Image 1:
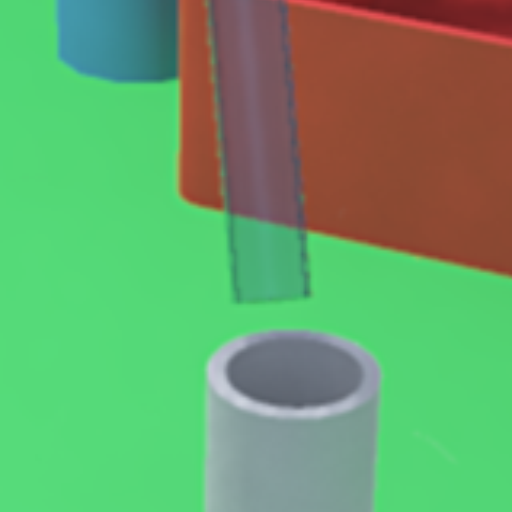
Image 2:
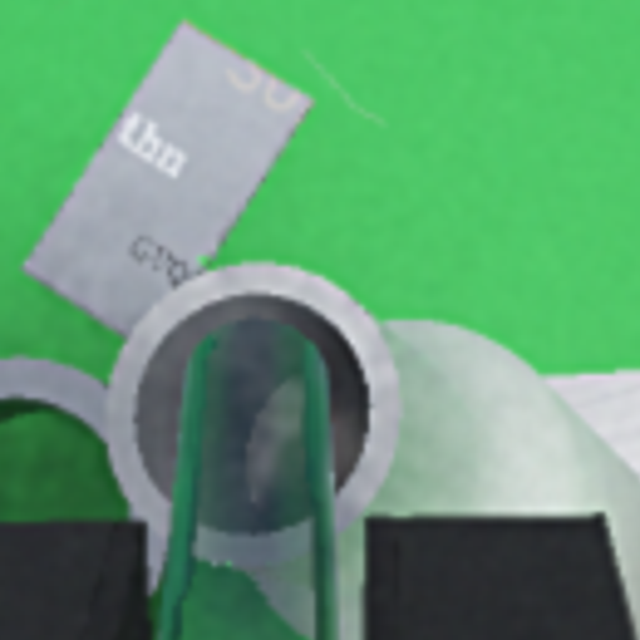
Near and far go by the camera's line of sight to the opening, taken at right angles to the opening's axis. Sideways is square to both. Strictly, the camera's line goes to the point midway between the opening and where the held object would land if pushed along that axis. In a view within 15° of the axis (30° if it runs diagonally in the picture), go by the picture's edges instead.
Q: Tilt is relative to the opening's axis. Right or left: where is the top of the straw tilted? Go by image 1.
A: left
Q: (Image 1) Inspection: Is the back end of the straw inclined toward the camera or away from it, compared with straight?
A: The back end is inclined 32° away from the camera.
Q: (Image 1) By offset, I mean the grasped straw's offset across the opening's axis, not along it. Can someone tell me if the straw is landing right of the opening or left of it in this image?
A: It's landing left of it.
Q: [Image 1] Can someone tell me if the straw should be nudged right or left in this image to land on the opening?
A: It should be nudged right.
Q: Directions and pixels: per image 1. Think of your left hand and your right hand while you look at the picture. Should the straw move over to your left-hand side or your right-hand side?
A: It should move over to the right-hand side.
